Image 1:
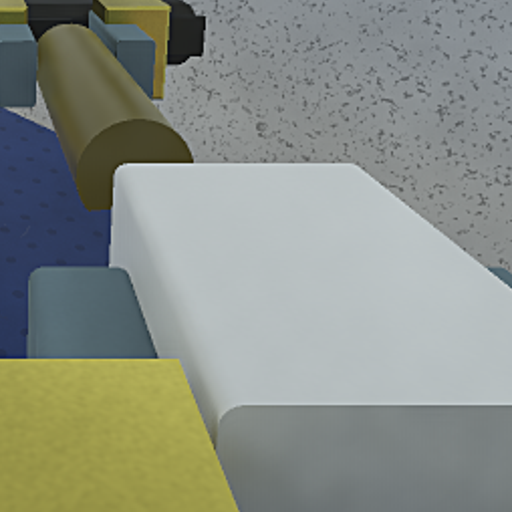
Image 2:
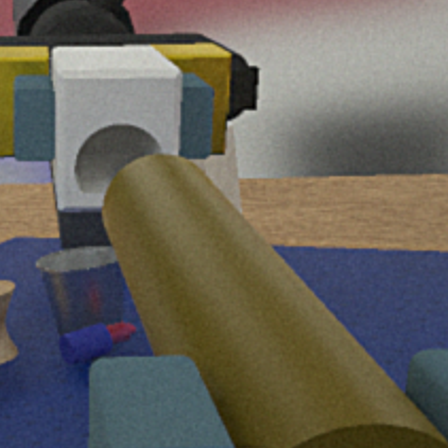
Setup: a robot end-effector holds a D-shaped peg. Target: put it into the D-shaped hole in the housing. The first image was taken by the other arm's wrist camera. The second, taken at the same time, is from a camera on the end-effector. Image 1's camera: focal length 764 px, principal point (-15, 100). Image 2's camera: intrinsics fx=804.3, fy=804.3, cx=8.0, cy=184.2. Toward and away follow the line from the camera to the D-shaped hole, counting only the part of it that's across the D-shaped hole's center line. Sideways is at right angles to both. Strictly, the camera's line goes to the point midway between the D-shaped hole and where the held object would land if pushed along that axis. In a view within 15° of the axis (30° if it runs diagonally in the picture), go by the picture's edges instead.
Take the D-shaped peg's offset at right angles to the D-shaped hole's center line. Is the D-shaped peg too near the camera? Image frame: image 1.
Yes

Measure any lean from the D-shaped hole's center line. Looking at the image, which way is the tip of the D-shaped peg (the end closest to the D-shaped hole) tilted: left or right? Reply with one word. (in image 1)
right

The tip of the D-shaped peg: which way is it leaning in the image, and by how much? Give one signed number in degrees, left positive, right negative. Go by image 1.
-2°

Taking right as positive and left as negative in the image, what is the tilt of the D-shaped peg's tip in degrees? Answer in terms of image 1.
2°
